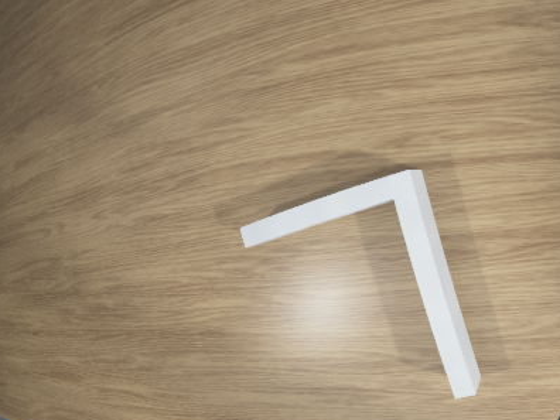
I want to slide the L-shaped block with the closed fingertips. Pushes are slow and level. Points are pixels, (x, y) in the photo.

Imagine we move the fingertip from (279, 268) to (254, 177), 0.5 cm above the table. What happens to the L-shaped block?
It slides, and turns clockwise by about 25° (seen from above).
